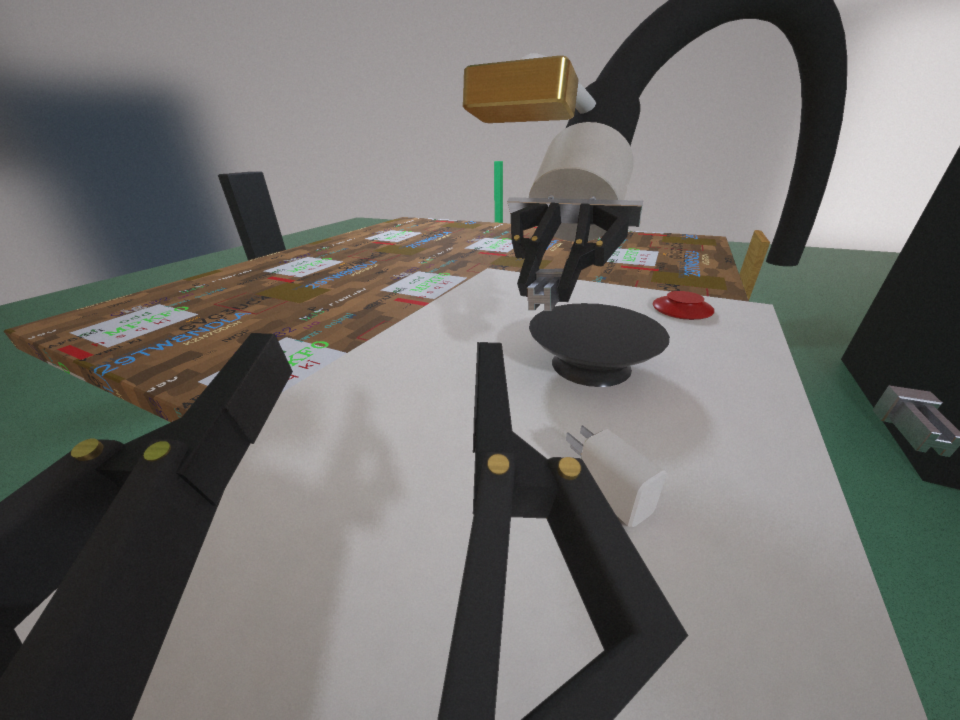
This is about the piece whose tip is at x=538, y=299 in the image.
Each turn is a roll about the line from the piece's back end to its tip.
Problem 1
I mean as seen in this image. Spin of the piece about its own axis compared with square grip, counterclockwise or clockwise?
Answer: Counterclockwise
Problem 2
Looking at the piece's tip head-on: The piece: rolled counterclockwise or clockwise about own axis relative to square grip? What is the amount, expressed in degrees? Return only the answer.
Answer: 6 deg counterclockwise
